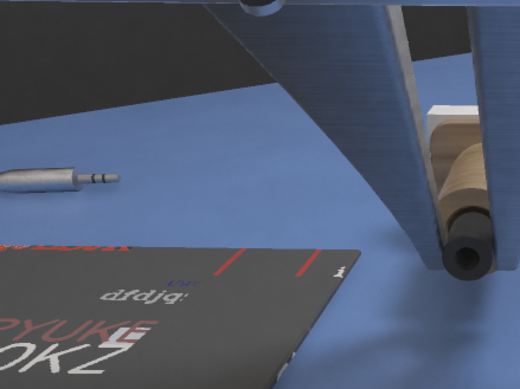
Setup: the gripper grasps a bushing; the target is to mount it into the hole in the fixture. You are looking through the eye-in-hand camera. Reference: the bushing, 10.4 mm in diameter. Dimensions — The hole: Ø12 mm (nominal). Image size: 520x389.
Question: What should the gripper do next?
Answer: It's lined up and straight, so push it straight in.
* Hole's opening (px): [473, 233]
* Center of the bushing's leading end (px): [473, 234]
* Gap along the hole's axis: 0.2 mm
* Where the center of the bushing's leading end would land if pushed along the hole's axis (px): [473, 233]
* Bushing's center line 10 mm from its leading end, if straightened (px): [469, 251]
